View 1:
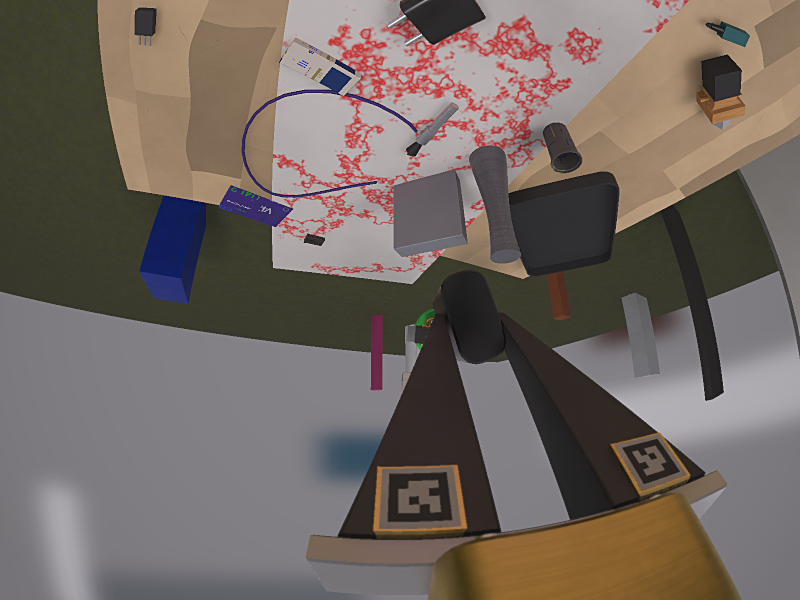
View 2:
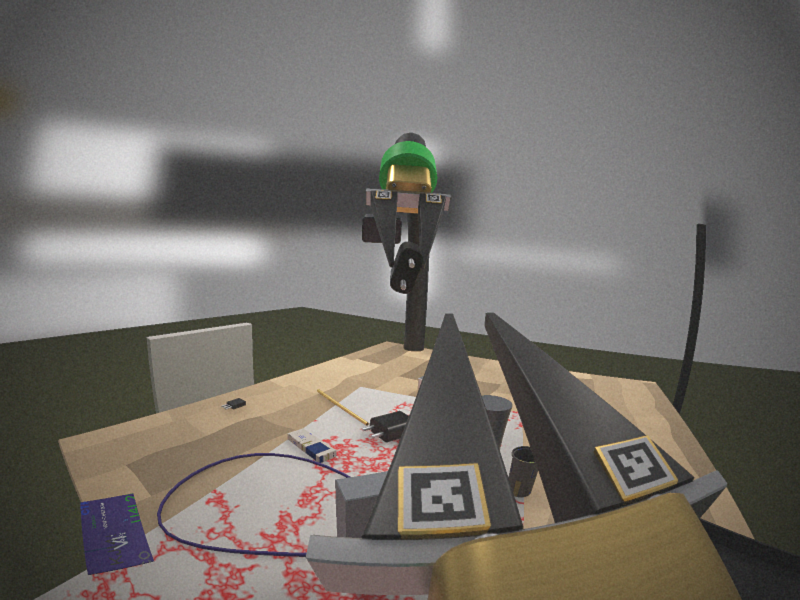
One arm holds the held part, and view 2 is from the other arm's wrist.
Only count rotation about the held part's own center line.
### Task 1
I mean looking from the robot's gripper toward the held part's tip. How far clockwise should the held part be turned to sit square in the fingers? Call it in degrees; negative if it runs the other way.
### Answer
+16
